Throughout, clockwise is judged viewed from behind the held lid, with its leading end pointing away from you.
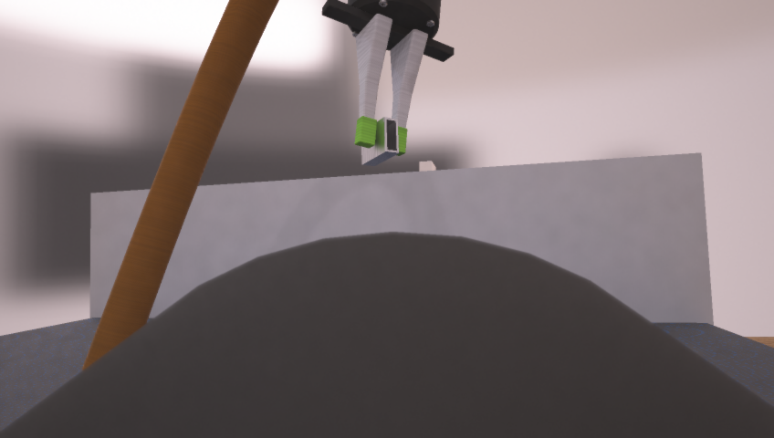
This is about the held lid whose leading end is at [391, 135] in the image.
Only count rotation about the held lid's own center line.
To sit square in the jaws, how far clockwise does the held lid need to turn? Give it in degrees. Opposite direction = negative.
-7

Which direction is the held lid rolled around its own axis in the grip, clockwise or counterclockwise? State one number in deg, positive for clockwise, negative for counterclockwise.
7
